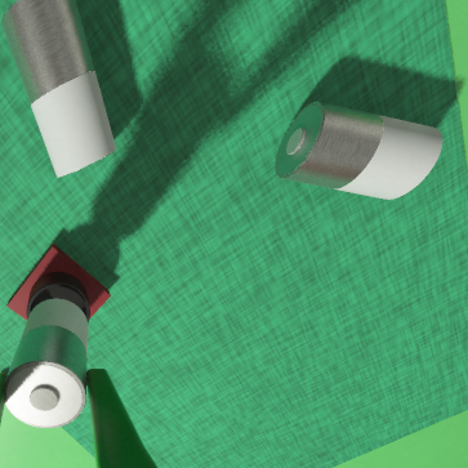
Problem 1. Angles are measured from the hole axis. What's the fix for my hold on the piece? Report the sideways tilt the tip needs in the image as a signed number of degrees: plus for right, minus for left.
-5°
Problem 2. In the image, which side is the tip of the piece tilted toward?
Right
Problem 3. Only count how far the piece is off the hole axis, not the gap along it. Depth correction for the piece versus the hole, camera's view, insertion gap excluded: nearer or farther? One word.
farther
